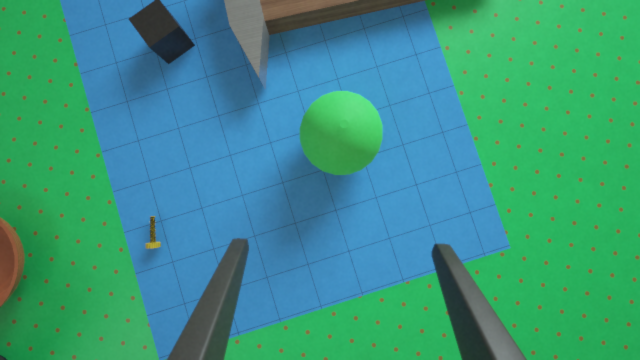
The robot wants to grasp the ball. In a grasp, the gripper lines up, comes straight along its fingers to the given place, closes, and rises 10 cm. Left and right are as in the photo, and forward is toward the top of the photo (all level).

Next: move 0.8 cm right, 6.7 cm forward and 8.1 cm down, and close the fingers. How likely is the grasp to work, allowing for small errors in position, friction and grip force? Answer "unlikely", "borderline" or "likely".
borderline
